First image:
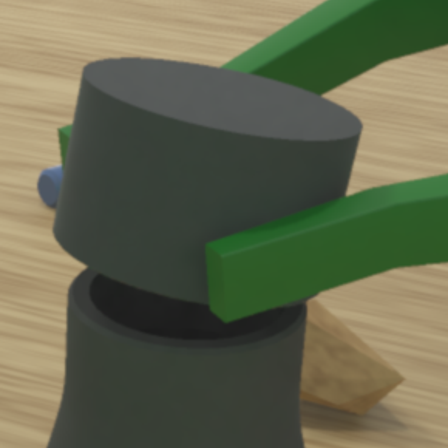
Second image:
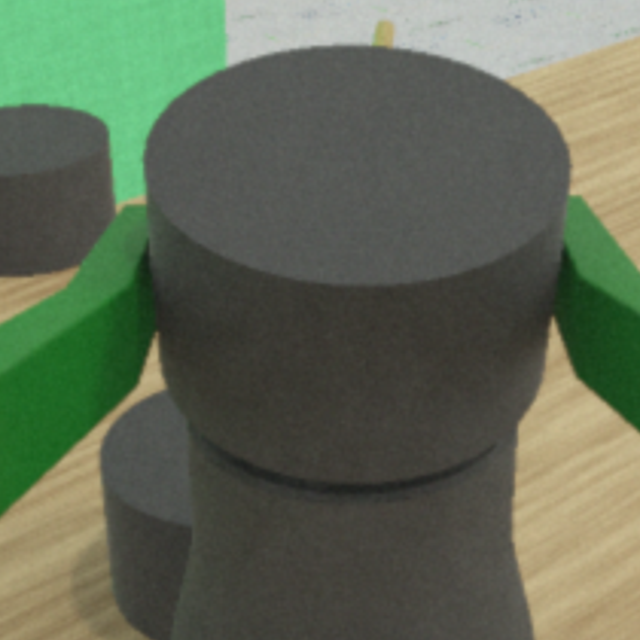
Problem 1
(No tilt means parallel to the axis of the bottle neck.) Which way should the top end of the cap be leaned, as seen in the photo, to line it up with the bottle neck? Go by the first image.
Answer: Left

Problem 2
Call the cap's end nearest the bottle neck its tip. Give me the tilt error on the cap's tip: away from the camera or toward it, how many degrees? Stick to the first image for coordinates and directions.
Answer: Toward the camera, 7°
